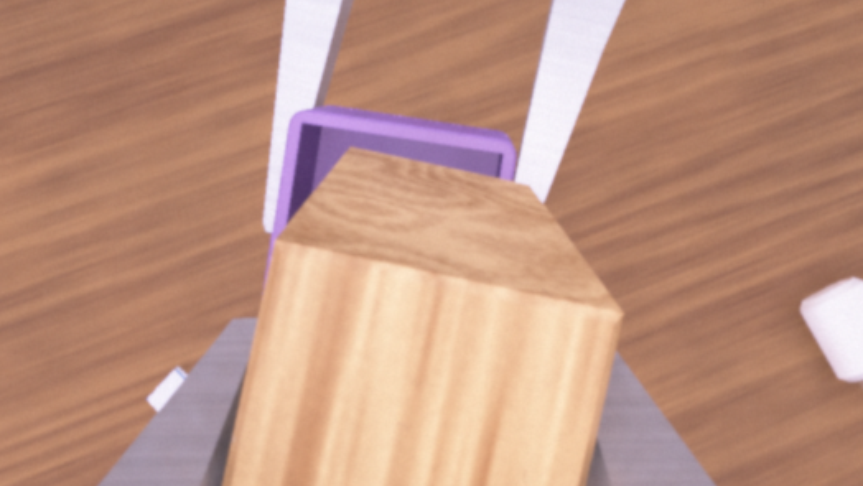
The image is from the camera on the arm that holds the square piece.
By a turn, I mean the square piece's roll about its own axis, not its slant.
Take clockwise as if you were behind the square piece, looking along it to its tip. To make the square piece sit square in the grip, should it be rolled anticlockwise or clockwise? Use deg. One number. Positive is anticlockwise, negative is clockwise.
12

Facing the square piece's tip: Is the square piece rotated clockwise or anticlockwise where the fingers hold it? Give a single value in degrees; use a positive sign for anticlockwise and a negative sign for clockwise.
12

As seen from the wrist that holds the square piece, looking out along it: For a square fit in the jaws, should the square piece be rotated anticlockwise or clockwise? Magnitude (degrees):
anticlockwise, 12°

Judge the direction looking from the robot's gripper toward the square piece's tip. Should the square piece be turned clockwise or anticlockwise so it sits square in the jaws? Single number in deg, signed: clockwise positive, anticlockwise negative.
-12
